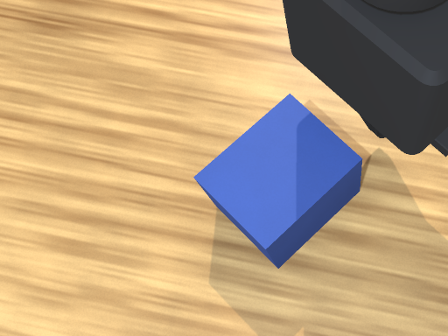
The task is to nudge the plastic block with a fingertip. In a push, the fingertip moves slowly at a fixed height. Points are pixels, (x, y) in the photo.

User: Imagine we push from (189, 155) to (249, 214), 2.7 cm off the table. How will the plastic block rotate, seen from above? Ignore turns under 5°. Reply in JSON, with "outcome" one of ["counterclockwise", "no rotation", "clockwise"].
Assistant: {"outcome": "counterclockwise"}
